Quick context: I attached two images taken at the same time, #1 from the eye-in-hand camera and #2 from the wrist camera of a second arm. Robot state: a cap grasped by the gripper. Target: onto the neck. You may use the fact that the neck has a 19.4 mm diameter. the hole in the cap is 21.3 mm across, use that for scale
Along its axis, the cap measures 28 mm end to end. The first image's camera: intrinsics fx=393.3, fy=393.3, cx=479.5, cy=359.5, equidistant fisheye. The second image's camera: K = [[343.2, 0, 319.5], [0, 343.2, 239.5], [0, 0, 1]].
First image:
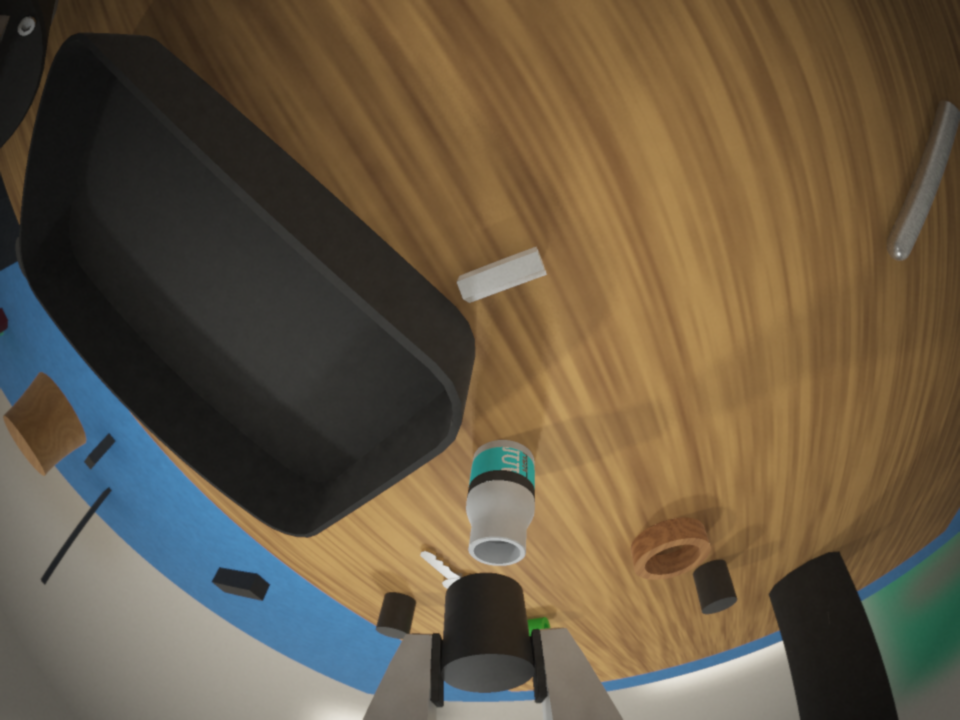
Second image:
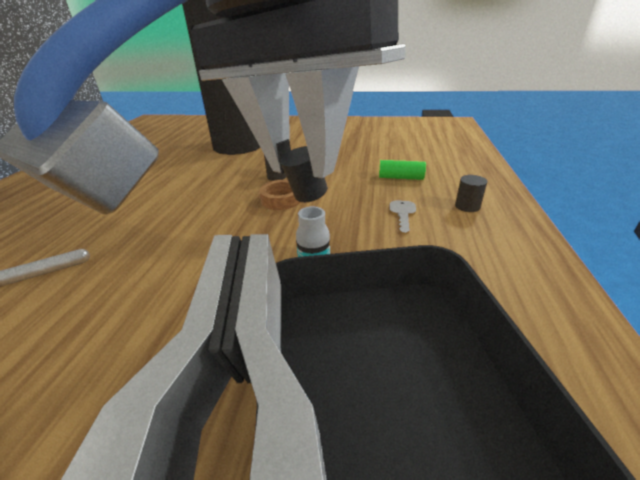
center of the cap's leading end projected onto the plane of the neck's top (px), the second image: (312, 215)
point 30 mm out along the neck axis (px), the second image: (309, 174)
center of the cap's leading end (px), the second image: (311, 192)
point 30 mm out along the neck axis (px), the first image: (490, 634)
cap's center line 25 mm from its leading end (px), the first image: (487, 664)
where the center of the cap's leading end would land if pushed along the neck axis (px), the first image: (489, 548)
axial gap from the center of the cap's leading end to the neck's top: 18.1 mm
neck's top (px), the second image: (311, 212)
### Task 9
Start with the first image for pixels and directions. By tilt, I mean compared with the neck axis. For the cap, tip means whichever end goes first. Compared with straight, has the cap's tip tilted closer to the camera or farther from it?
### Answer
Farther from the camera.
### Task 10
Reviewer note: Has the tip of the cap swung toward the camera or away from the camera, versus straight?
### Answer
The tip has swung 14° away from the camera.
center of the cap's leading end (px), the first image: (484, 596)
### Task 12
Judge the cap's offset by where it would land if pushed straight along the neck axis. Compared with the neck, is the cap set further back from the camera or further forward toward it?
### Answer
Further forward
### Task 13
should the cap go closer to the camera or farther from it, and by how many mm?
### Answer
farther from the camera, 2.2 mm
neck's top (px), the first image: (497, 552)
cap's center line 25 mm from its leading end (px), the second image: (299, 160)
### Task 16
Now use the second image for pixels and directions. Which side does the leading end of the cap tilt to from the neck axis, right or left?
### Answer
right
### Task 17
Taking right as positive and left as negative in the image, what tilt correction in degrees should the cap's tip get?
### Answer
-14°
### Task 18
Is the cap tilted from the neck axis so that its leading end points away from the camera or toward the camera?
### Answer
away
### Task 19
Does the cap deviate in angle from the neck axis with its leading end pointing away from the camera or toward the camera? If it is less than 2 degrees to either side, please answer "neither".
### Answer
away
